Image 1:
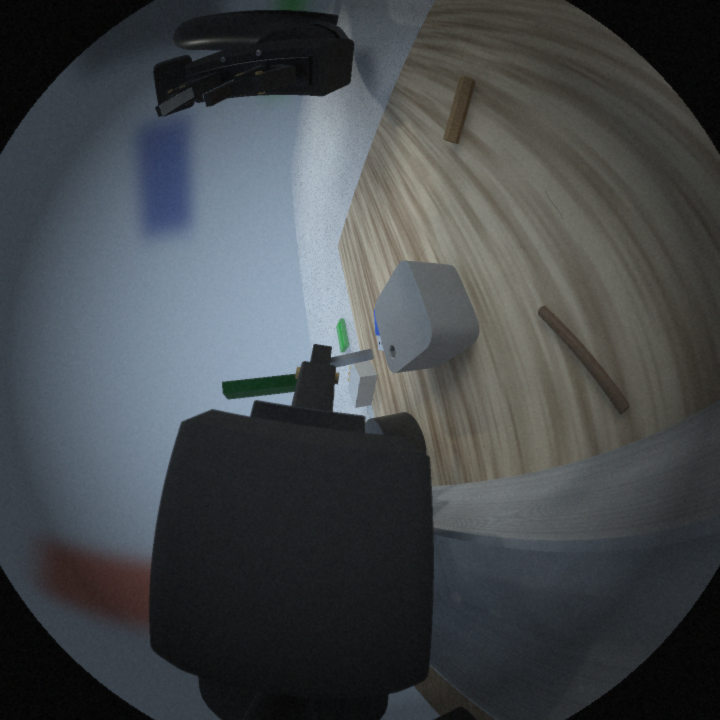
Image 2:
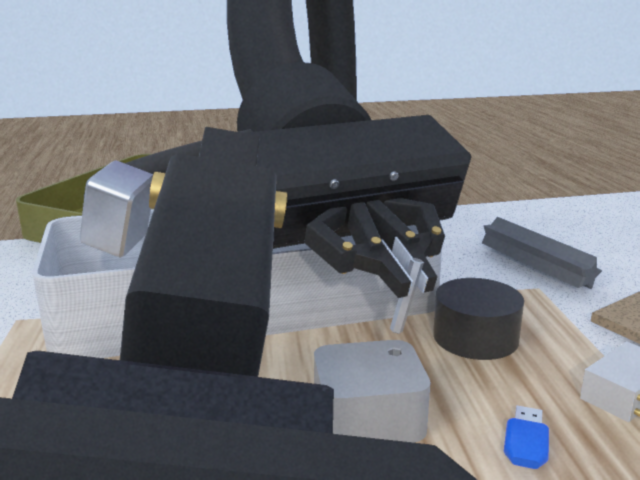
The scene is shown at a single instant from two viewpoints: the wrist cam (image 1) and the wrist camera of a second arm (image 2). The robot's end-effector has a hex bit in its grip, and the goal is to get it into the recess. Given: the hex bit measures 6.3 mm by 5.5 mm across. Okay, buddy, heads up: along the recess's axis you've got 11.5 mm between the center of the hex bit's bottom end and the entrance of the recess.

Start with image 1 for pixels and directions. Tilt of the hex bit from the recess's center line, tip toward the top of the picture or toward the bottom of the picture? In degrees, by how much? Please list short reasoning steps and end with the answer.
Tip at [372, 354]
20 mm back along its center line: [334, 362]
If it were straight, that would be at [334, 357]
The difference has a component of 4.6 px toward the bottom of the picture
At about 2.01 px/mm, that's 4.6 / 2.01 = 2.3 mm
Its back end leans asin(2.3 / 20) = 7° that way, so its tip points toward the top of the picture
=> Up, 7°

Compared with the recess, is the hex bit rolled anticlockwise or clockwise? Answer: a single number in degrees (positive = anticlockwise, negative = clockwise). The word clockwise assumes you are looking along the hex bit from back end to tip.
16

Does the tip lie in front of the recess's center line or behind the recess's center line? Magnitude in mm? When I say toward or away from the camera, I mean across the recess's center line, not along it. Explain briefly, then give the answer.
Image 1: tip at [372, 354], recess at [392, 351]
Image 2: tip at [395, 330], recess at [394, 351]
Let g be the gap along the axis, d the offset away from image 1's camera, and s the offset downward in image 1
s ≈ 0.0 mm
In image 1 it looks 10.4 mm out along the axis: 0.9 g + 0.43 d = 10.4
In image 2 it looks 0.0 mm across the axis (right is positive): 1.0 d + 0.08 s = 0.0
Solving: g = 11.6 mm, d = 0.0 mm
=> 0.0 mm

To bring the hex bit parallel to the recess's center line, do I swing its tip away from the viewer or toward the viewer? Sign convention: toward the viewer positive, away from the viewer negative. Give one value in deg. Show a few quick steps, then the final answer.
If it were straight, the hex bit would be seen about 69° from end-on
It's seen about 82° from end-on
Its back end leans 82 - 69 = 13° away from the viewer, so its tip points toward the viewer
=> -13
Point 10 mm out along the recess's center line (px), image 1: [374, 353]
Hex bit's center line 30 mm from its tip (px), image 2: [413, 273]
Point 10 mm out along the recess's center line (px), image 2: [395, 333]
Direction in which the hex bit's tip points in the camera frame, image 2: [-0.23, 0.92, 0.30]
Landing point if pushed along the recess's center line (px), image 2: [395, 351]
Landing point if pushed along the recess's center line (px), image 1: [392, 351]
